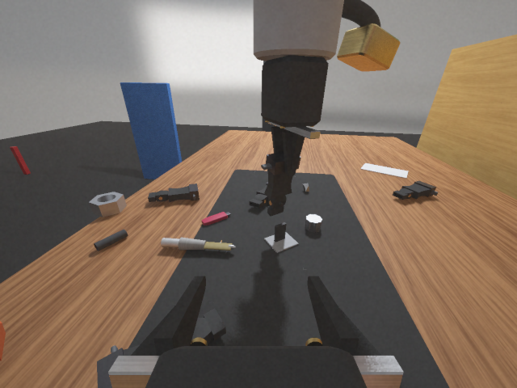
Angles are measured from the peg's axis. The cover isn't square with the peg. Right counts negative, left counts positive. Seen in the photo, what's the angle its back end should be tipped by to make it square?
4°

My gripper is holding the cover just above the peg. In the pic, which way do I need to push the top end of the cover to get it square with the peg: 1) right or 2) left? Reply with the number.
2

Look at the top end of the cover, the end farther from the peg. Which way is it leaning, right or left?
Right

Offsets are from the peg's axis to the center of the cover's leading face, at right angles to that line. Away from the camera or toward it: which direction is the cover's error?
Away from the camera.

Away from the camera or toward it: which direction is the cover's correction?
Toward the camera.

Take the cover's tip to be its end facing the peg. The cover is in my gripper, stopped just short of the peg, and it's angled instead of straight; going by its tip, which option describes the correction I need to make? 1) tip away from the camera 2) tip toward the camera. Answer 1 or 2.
2

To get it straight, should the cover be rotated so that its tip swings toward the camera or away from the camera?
Toward the camera

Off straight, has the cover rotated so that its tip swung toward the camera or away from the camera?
Away from the camera

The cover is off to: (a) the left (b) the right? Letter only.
a
